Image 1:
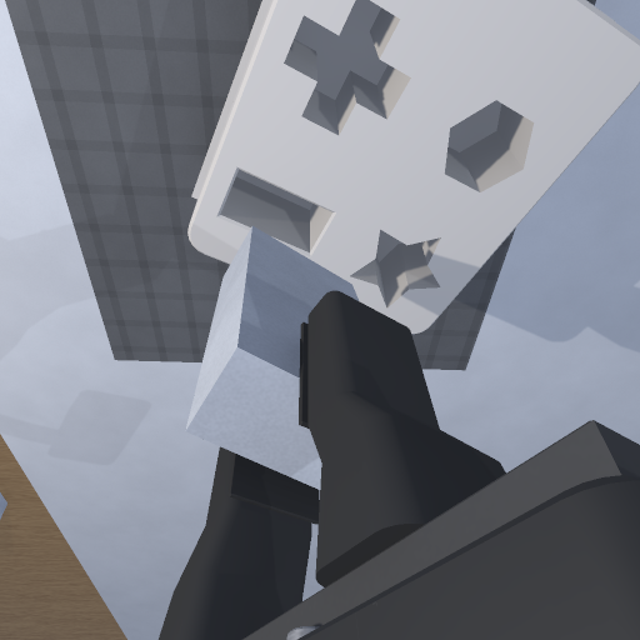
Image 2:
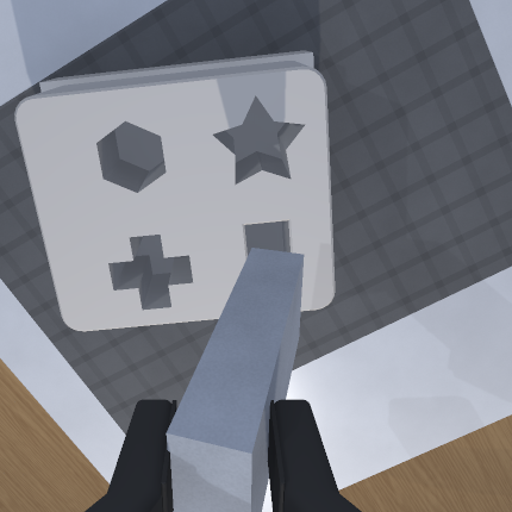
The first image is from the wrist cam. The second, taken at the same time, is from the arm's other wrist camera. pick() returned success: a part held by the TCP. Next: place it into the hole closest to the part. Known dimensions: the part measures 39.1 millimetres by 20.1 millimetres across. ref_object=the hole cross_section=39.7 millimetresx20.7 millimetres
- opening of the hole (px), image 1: [276, 214]
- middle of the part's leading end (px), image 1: [288, 280]
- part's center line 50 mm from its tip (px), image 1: [294, 345]
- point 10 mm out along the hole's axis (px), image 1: [275, 227]
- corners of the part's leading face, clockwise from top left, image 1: [252, 225], [352, 284], [320, 330], [223, 277]
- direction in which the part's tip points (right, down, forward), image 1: [-0.07, -0.46, 0.89]
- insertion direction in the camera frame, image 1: [0.00, -0.69, 0.72]
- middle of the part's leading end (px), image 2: [276, 293]
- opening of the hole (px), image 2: [269, 261]
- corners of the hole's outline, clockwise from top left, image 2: [244, 225], [288, 221], [294, 296], [252, 299]
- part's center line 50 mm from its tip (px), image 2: [246, 385]
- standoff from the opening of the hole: 41.5 mm
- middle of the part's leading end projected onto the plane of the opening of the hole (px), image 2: [267, 249]
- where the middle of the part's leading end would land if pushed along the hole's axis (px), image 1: [291, 219]
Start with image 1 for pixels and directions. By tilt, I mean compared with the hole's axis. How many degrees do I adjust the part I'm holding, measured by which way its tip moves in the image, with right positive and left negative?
2°
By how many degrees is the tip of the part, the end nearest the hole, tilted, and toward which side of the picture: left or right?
2° to the left
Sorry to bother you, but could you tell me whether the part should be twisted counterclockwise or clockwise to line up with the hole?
Counterclockwise
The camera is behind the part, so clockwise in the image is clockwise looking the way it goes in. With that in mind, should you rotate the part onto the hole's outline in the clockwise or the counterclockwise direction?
Rotate it in the counterclockwise direction.
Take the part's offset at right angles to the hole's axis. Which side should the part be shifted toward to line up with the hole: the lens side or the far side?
the lens side
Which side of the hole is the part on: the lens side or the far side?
the far side
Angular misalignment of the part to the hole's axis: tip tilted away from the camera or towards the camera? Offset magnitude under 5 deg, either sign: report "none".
away
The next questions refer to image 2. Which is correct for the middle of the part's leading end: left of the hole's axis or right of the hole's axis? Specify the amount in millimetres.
left, 0.1 mm
